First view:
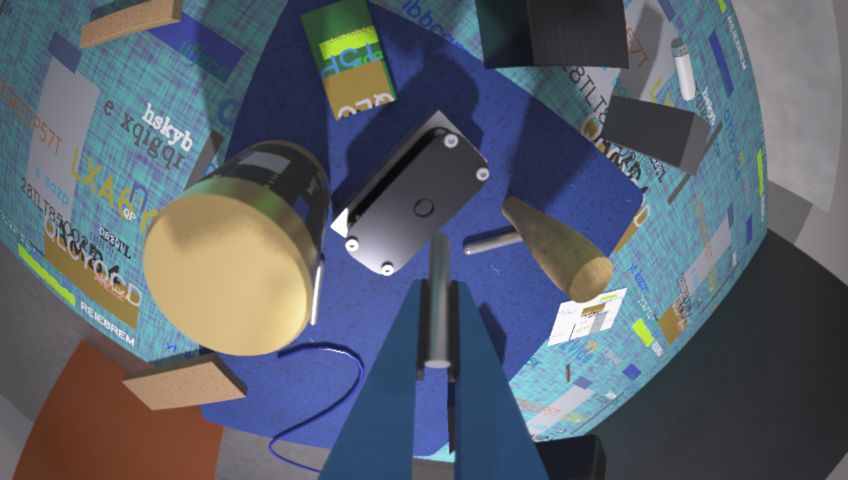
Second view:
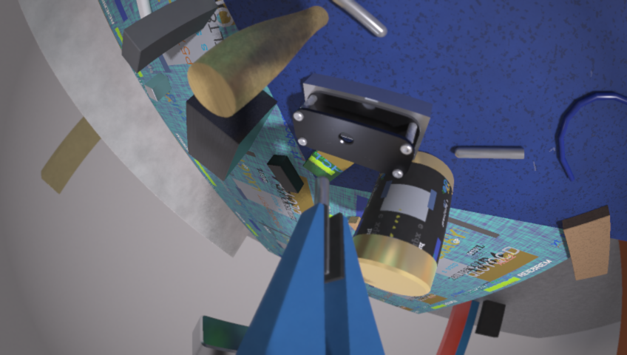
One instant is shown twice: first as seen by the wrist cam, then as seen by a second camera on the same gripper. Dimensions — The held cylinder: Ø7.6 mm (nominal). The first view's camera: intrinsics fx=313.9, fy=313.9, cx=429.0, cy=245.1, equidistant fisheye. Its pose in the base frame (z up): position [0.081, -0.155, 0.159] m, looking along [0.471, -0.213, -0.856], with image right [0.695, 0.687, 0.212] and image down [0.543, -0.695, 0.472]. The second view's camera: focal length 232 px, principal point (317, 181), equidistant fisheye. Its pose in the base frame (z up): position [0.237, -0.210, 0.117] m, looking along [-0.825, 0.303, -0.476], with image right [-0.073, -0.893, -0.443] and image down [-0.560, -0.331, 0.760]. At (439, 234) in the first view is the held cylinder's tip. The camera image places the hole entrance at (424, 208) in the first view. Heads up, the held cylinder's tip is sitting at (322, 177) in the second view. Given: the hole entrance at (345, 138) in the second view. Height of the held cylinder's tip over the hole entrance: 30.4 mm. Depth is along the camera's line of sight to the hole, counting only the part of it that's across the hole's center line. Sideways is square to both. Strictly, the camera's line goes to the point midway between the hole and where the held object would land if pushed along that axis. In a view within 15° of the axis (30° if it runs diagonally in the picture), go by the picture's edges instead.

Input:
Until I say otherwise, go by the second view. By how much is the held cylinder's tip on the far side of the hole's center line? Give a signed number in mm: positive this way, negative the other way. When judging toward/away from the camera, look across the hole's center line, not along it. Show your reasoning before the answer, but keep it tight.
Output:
The second view: tip at (322, 177), hole at (345, 138)
The first view: tip at (439, 234), hole at (424, 208)
Let g be the gap along the axis, d the offset away from the second view's camera, and s the offset to the right in the second view
s ≈ -0.7 mm
In the second view it looks 23.8 mm out along the axis: 0.75 g + 0.66 d = 23.8
In the first view it looks 11.5 mm out along the axis: 0.42 g - 0.91 d + 0.01 s = 11.5
Solving: g = 30.5 mm, d = 1.4 mm
Answer: 1.4

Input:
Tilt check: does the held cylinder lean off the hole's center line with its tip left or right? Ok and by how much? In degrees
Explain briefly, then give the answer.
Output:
Tip at (322, 177)
10 mm back along its center line: (321, 192)
If it were straight, that would be at (313, 192)
The difference has a component of 7.2 px right
At about 1.99 px/mm, that's 7.2 / 1.99 = 3.6 mm
Its rear end leans asin(3.6 / 10) = 21° that way, so its tip points left
Answer: 21° left

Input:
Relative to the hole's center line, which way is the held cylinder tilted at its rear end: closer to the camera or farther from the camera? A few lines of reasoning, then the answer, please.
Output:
Tip at (322, 177)
10 mm back along its center line: (321, 192)
If it were straight, that would be at (313, 192)
The difference has a component of 2.0 px closer to the camera
At about 0.87 px/mm, that's 2.0 / 0.87 = 2.3 mm
Its rear end leans asin(2.3 / 10) = 13° that way, so its tip points farther from the camera
Answer: Closer
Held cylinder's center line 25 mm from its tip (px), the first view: (439, 290)
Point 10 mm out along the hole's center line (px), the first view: (428, 216)
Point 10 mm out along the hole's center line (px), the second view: (339, 150)
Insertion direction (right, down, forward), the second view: [0.44, -0.76, 0.48]
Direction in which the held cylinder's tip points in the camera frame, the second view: [0.03, -0.77, 0.64]
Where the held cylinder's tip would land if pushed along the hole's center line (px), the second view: (344, 139)
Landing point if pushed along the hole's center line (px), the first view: (424, 205)

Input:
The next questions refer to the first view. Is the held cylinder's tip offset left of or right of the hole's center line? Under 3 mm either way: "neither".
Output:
neither
